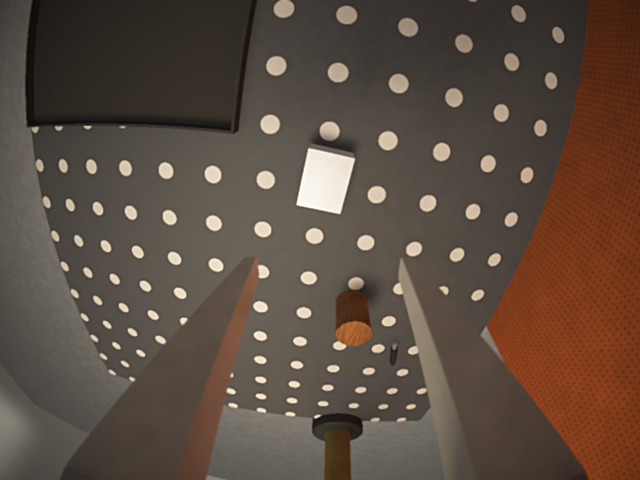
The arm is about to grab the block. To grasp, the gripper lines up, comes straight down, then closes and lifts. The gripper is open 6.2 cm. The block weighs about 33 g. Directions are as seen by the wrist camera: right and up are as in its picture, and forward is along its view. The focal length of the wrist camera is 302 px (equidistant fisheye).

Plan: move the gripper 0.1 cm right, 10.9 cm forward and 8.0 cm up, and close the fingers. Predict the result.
It's held firmly, and lifts cleanly.
